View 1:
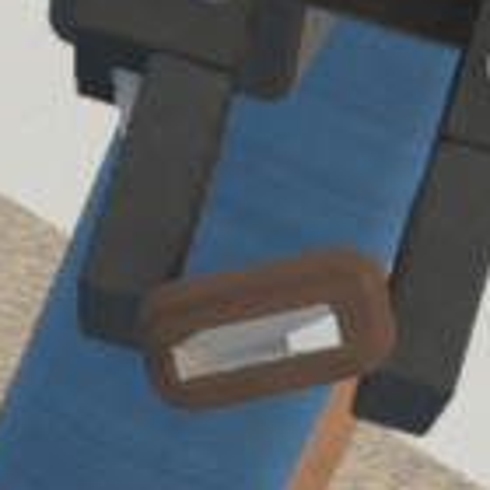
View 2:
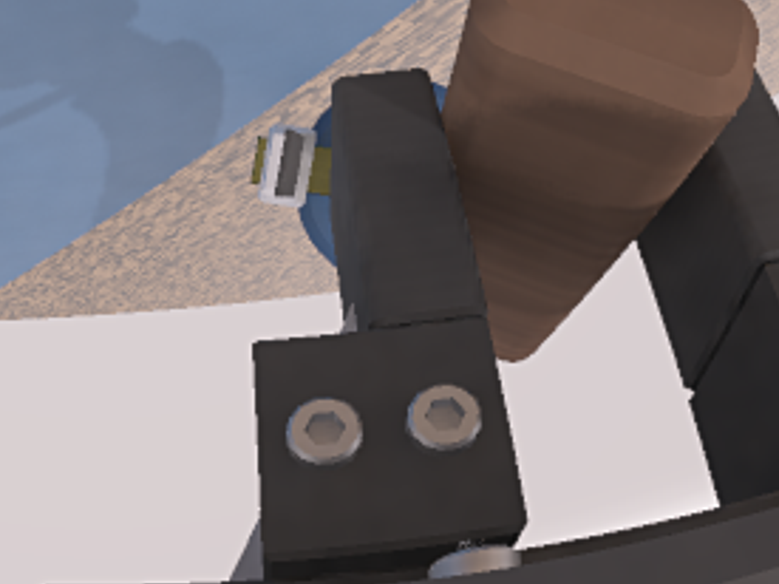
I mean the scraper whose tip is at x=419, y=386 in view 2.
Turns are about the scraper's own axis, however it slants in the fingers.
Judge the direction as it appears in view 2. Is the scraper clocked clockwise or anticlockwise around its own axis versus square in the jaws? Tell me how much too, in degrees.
Clockwise, 29°
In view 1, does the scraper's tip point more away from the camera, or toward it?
Toward
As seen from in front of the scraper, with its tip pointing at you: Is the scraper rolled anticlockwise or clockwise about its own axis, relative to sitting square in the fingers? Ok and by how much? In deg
Anticlockwise, 29°
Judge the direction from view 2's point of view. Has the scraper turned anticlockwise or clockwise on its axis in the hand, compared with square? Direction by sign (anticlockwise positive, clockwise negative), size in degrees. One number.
-29
